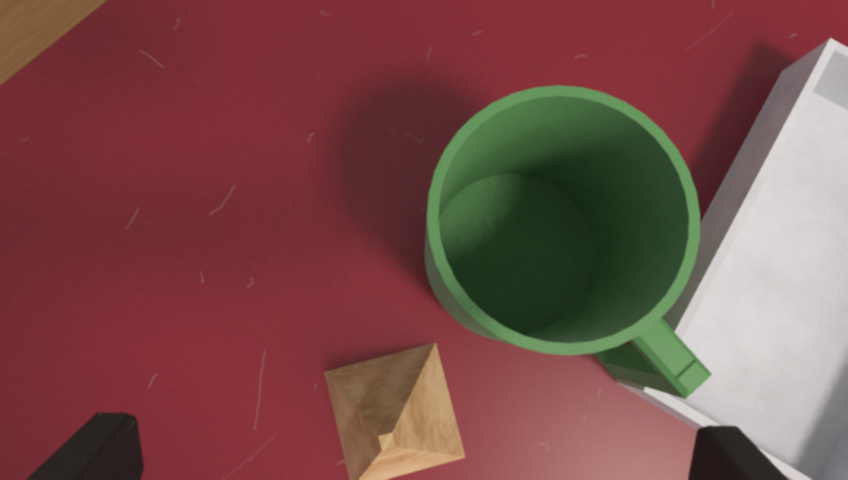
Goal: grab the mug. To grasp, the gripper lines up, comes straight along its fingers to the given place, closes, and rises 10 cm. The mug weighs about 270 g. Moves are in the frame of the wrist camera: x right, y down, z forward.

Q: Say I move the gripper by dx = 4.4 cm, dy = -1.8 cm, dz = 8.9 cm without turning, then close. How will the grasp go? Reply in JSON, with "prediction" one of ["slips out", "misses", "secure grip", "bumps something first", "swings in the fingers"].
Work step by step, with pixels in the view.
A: Open fingertips: (403, 294) and (700, 300)
Their height above the table: 8.6 cm
Way in: clear.
The fingers overlap it by 2.3 cm from their tips.
Width at the pads: 7.4 cm
Once gripped, the pads press on it about 20° from head-on.
Weight: about 270 g
Center of mass: (538, 252)
The pads can hold that.
Answer: {"prediction": "secure grip"}

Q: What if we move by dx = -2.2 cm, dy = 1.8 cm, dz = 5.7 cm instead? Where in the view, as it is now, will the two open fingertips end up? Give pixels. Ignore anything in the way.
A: (161, 434) and (517, 441)

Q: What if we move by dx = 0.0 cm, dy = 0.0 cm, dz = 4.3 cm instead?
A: (224, 383) and (613, 391)

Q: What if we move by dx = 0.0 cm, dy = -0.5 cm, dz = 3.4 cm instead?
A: (211, 372) and (625, 381)

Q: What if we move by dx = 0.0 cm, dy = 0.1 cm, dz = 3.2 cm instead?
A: (207, 400) and (629, 409)

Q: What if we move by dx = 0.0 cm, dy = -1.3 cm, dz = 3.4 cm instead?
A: (211, 339) and (625, 348)
